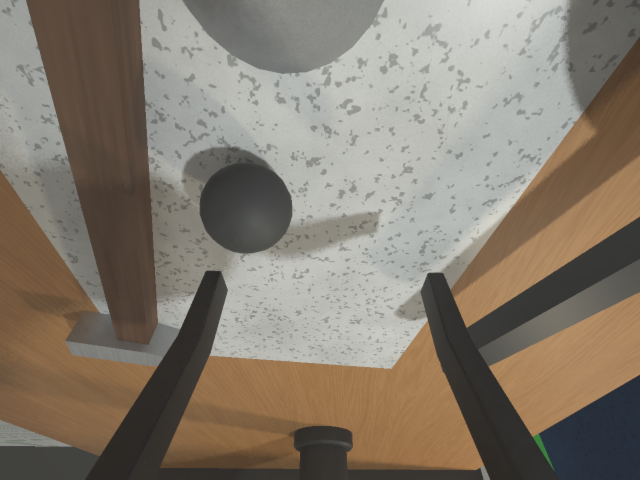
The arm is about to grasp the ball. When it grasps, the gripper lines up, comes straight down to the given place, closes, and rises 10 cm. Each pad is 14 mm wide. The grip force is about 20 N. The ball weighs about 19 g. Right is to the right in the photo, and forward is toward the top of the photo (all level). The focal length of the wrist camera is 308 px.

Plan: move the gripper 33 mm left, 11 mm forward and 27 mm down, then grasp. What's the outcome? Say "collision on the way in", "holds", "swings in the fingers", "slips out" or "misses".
holds

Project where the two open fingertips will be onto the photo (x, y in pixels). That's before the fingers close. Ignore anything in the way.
(162, 220) and (344, 221)

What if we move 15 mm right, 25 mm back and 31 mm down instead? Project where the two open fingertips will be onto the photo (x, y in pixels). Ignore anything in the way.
(275, 263) and (428, 264)

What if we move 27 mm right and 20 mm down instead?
(291, 248) and (472, 250)
